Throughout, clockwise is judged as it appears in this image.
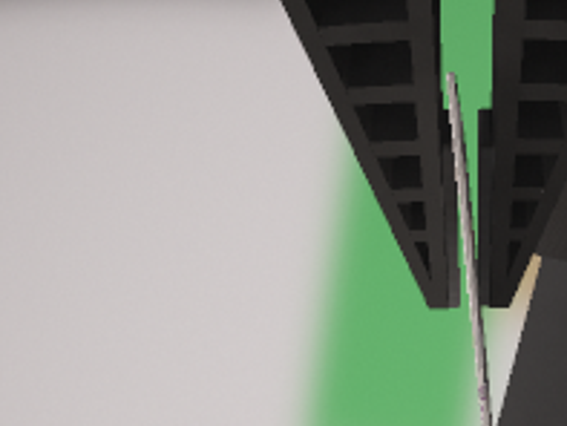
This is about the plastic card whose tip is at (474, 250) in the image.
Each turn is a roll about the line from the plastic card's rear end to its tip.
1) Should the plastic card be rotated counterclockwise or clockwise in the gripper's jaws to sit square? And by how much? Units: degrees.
Clockwise, 5 deg

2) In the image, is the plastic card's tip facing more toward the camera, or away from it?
Away
